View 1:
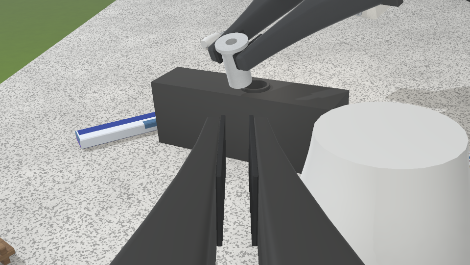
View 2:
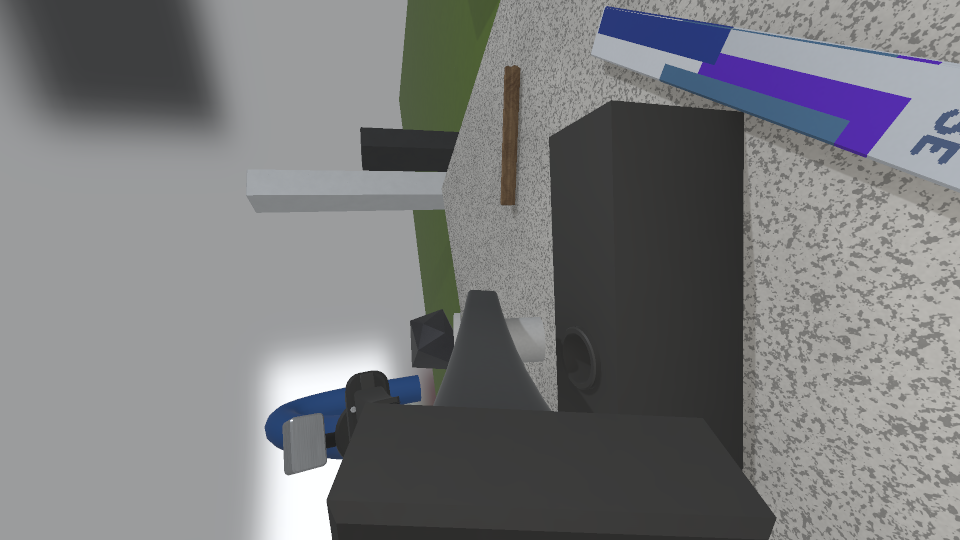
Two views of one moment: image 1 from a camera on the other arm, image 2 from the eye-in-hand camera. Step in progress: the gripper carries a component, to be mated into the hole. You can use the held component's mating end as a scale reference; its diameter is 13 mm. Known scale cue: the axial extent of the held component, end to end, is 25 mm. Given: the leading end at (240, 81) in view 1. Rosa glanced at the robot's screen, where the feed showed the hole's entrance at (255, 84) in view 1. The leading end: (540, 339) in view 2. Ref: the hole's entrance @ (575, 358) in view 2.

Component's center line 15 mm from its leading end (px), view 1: (235, 58)
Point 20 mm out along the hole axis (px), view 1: (253, 50)
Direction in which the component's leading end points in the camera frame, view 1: [0.19, 0.75, 0.63]
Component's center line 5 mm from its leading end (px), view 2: (524, 339)
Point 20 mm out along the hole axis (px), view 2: (508, 368)
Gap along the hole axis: 5.1 mm
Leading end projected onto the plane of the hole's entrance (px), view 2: (555, 336)
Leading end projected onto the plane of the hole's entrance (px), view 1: (241, 90)
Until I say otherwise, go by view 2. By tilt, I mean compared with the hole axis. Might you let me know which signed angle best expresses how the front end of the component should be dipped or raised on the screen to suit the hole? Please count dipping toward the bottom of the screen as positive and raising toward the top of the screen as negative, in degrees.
-5.6°
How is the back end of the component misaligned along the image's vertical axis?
Tilted up
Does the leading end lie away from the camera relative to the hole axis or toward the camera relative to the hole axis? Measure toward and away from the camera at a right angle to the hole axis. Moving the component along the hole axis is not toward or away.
Away
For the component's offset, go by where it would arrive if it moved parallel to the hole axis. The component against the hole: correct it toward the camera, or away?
toward the camera
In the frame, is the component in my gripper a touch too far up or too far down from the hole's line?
up
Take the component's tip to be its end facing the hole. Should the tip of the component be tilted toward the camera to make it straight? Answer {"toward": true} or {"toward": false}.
{"toward": false}
